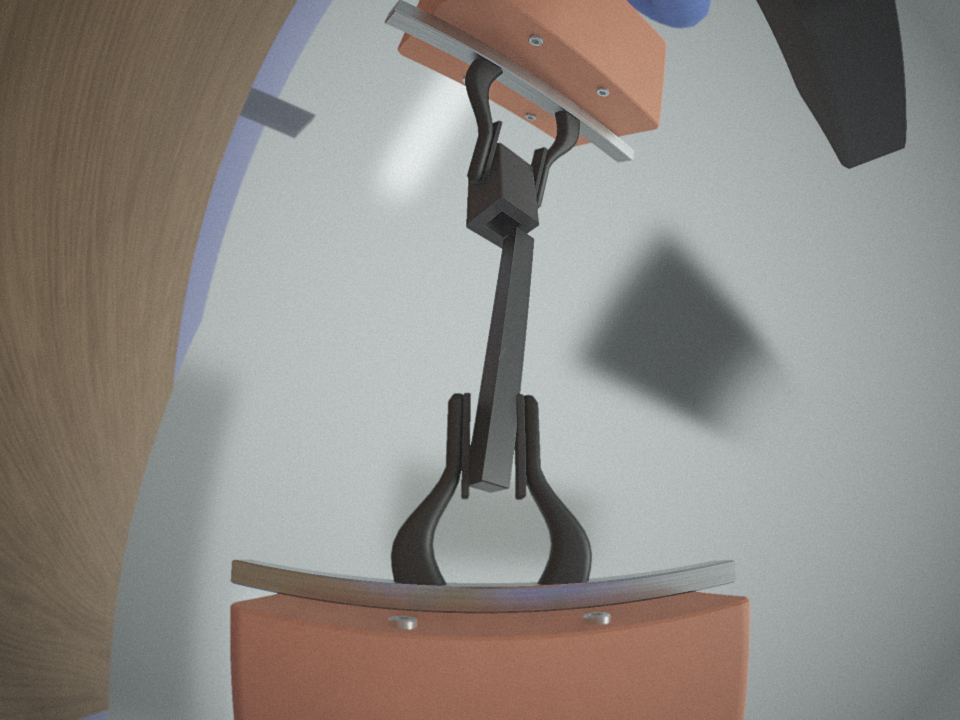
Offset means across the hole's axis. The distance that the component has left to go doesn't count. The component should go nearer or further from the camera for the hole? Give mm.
Nearer, 5.0 mm.
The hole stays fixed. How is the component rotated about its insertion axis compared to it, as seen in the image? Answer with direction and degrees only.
counterclockwise 8 degrees
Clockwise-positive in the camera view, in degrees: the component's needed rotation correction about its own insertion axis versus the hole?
8°
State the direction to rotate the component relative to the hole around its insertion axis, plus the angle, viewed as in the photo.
clockwise, 8°
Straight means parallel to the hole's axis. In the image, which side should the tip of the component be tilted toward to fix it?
Left
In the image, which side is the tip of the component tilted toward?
Right
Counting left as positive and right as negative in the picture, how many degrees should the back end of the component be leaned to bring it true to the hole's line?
-7°
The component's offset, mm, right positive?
5.1 mm
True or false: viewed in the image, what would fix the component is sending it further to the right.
False
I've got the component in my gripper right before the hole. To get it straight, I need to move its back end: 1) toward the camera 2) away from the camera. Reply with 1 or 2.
2
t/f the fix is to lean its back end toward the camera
false
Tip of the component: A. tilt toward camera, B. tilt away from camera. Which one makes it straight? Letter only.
A
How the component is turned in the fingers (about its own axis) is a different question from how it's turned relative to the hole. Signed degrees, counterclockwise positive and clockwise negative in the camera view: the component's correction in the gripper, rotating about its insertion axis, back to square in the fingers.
30°
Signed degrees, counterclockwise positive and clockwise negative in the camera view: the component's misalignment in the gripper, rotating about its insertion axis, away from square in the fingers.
-30°
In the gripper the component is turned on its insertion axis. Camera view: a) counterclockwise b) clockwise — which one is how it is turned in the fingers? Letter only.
b
